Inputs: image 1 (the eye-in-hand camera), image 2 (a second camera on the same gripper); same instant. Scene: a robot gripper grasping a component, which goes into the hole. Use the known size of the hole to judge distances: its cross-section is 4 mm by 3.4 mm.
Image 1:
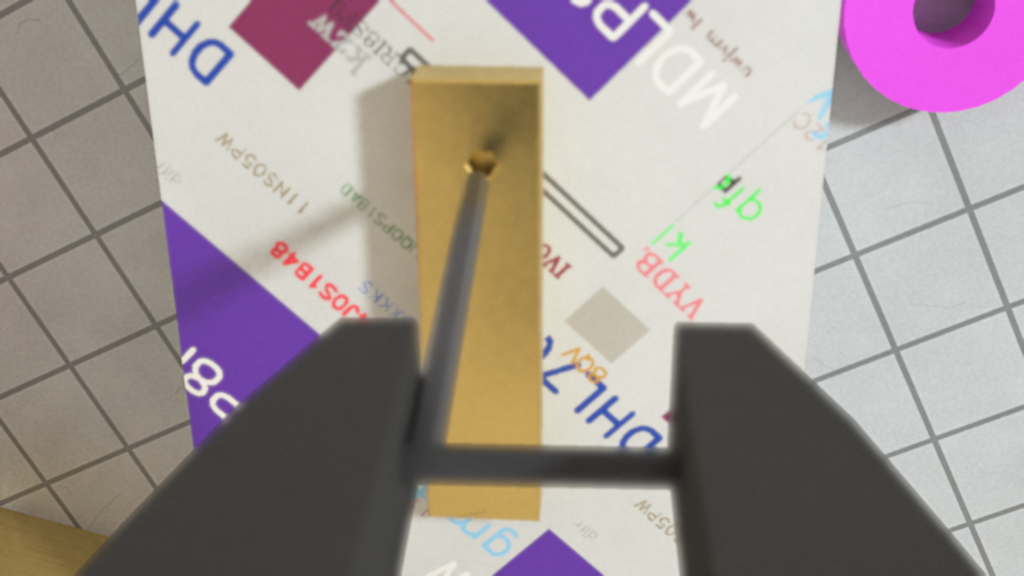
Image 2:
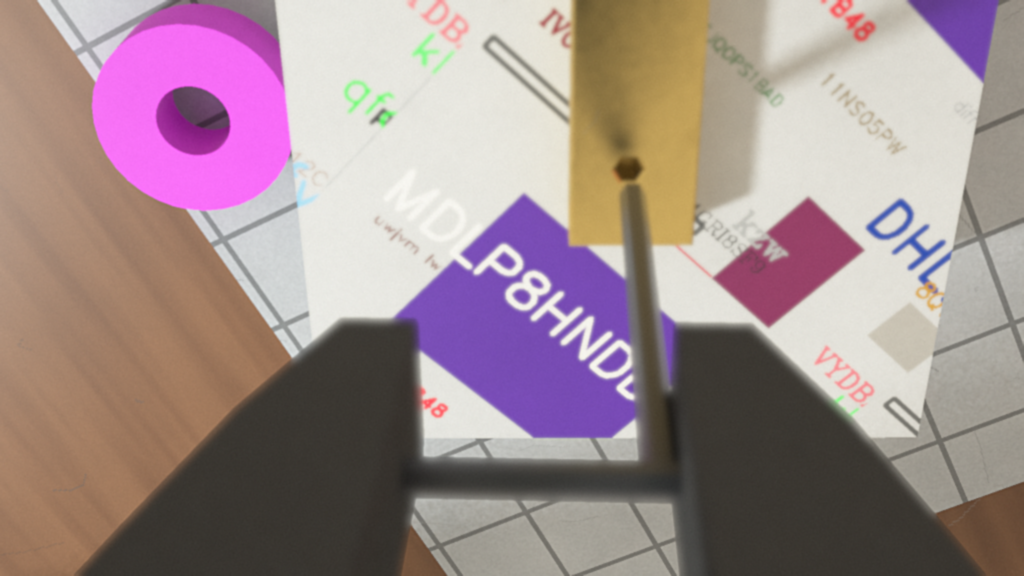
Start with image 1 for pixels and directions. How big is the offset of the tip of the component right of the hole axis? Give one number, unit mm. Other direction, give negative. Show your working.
Tip at (476, 182), hole at (481, 165)
Gap along the axis ≈ 6.9 mm
Pushed straight in, it lands at (482, 165)
Its miss has a component of 0.1 px right
Scale that way ≈ 7.53 px/mm
Offset = 0.1 / 7.53 = 0.0 mm
Answer: 0.0

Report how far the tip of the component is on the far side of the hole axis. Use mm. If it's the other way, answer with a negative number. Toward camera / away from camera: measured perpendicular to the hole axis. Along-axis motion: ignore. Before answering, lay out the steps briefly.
Image 1: tip at (476, 182), hole at (481, 165)
Image 2: tip at (632, 193), hole at (629, 170)
Let g be the gap along the axis, d the offset away from image 1's camera, and s the offset to the right in image 1
s ≈ 0.0 mm
In image 1 it looks 2.3 mm out along the axis: 0.33 g + 0.94 d = 2.3
In image 2 it looks 3.0 mm out along the axis: 0.42 g - 0.79 d - 0.44 s = 3.0
Solving: g = 7.1 mm, d = 0.0 mm
Answer: 0.0

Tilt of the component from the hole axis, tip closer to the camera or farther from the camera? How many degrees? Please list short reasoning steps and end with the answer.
If it were straight, the component would be seen about 20° from end-on
It's seen about 23° from end-on
Its back end leans 23 - 20 = 3° farther from the camera, so its tip points closer to the camera
Answer: 3° closer

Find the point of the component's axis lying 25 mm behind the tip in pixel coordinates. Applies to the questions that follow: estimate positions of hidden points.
(459, 268)

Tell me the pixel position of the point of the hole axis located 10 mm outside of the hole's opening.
(473, 190)

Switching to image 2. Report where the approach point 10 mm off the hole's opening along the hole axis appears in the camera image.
(634, 204)

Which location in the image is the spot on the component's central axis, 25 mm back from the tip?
(641, 282)

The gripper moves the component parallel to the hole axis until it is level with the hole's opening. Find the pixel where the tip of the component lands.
(628, 171)

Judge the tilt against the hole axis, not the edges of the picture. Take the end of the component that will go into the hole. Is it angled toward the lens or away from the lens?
Away from the lens
